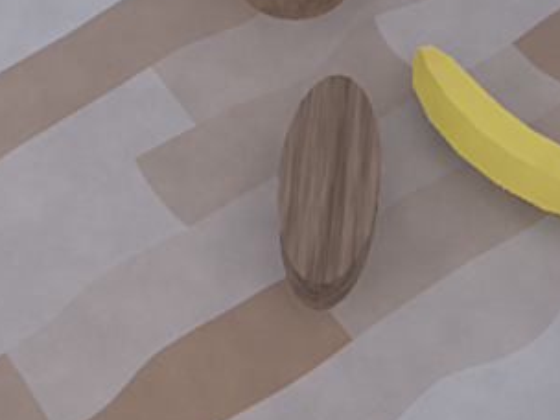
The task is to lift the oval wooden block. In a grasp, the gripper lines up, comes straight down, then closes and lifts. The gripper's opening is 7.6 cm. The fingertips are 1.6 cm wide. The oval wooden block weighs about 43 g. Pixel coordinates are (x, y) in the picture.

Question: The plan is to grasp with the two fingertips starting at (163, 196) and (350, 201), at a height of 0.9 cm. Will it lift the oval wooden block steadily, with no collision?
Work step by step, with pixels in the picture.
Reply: Way in: a finger hits the oval wooden block at (352, 164).
Answer: No.
